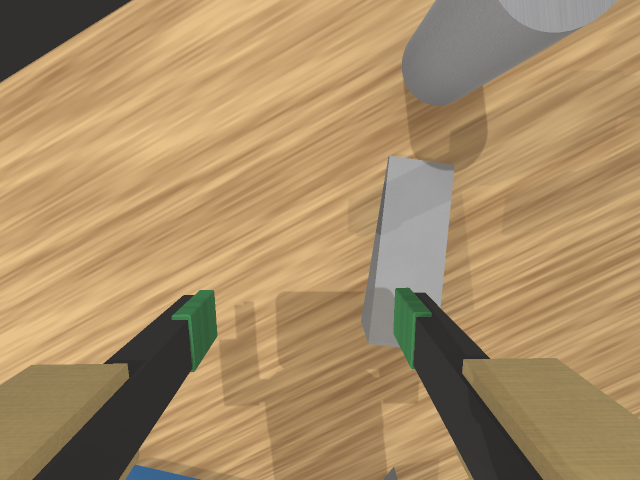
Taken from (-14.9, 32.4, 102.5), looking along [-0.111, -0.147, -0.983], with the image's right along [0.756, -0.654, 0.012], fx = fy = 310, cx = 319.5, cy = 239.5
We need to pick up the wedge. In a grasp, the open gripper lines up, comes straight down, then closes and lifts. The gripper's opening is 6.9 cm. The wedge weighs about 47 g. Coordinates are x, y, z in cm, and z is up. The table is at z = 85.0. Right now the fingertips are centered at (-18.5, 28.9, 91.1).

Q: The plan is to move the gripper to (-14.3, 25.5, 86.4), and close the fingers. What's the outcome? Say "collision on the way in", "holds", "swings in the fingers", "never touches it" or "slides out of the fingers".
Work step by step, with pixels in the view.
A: Open fingertips: (344, 274) and (471, 272)
Their height above the table: 1.4 cm
Way in: clear.
The fingers overlap it by 0.6 cm from their tips.
Width at the pads: 3.8 cm
Once gripped, the pads press on it about 5° from head-on.
Weight: about 47 g
Center of mass: (404, 272), 0.1 cm horizontally from the middle of where it's gripped
The pads can hold that.
Answer: holds

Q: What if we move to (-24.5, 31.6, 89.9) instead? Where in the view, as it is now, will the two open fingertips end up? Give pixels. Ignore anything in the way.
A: (83, 342) and (242, 340)

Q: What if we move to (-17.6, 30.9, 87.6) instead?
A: (225, 243) and (367, 242)
